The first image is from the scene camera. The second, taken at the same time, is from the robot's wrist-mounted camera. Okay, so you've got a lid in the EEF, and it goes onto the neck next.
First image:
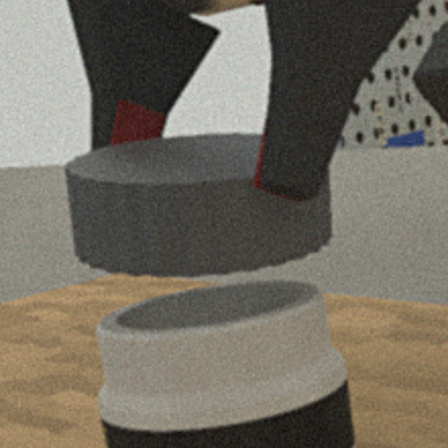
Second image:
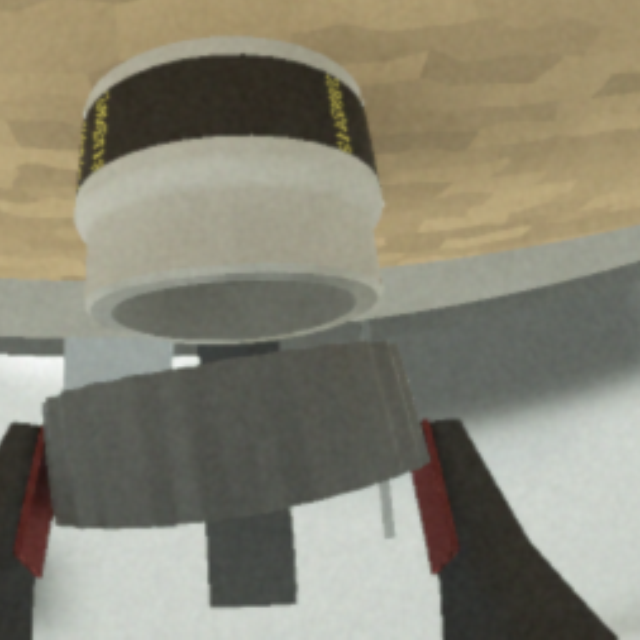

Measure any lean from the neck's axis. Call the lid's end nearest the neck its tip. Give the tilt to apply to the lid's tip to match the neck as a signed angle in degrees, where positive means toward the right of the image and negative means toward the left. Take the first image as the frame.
+4°
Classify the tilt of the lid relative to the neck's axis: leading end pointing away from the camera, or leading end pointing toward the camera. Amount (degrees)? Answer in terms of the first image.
away, 6°
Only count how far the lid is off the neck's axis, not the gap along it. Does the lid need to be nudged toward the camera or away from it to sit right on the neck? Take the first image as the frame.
Toward it
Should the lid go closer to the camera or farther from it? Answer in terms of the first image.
Closer
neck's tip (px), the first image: [209, 305]
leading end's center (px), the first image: [204, 242]
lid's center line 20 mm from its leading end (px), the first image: [197, 159]
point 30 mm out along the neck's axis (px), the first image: [189, 180]
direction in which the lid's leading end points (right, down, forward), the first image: [0.05, 0.93, 0.36]
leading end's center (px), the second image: [222, 390]
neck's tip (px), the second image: [234, 316]
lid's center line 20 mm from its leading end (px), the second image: [244, 500]
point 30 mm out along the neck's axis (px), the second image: [243, 475]
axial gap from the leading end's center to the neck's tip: 14.5 mm
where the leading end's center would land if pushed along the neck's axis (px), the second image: [219, 312]
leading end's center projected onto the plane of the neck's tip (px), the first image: [214, 301]
